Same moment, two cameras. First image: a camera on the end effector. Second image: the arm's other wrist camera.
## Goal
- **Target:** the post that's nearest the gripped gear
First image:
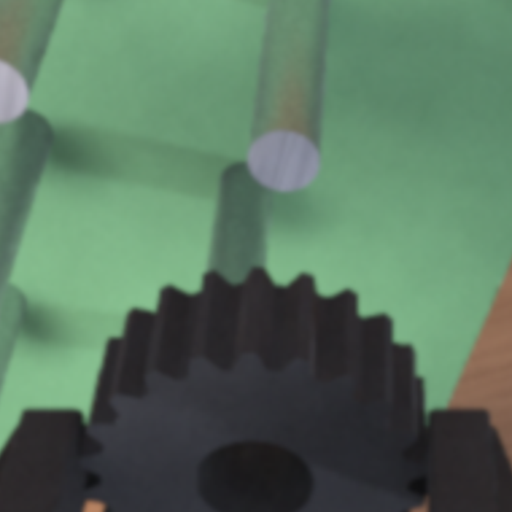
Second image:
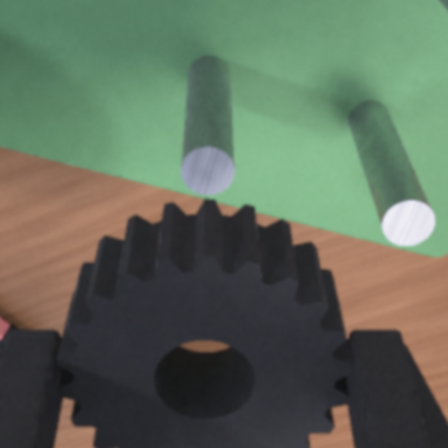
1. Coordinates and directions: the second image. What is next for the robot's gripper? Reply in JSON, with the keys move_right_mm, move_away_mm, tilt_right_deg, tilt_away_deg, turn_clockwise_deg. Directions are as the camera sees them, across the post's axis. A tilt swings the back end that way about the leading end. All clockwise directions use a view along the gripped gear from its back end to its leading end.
{"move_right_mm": 0.0, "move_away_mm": 0.7, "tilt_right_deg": 0, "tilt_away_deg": 0, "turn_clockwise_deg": 0}
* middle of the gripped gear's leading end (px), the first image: (262, 394)
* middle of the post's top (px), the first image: (283, 161)
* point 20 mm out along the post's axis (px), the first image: (275, 255)
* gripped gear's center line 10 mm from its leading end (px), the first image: (256, 461)
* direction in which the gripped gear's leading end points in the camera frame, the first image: [0.00, -0.66, 0.75]
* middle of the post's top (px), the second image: (207, 171)
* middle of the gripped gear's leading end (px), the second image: (205, 315)
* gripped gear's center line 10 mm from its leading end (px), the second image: (204, 364)
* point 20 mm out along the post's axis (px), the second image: (206, 229)
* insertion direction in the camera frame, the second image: [0.00, -0.50, 0.87]
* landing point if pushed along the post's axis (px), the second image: (207, 167)
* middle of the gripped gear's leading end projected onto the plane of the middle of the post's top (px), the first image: (283, 166)
